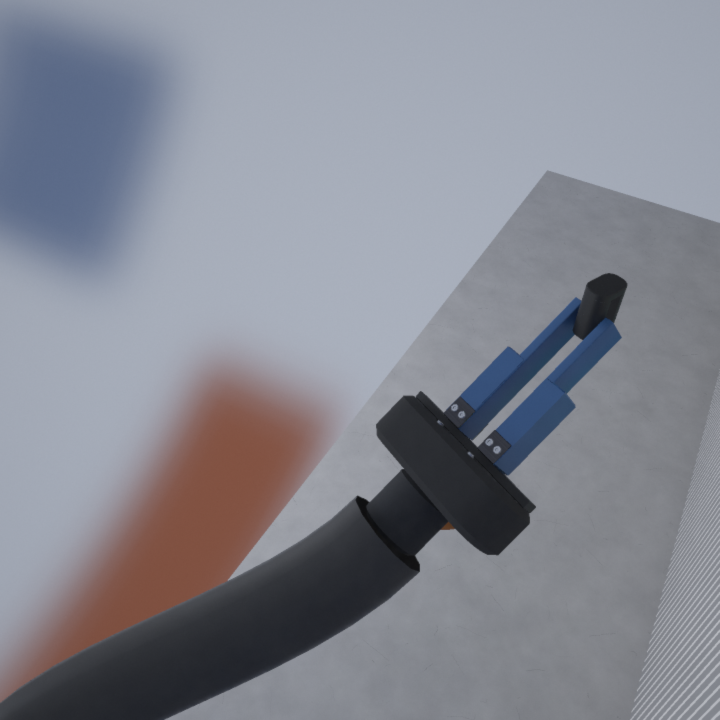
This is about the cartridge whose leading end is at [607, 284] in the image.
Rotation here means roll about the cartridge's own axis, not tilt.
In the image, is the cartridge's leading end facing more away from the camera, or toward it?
toward
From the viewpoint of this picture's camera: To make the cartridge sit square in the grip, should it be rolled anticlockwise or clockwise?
clockwise
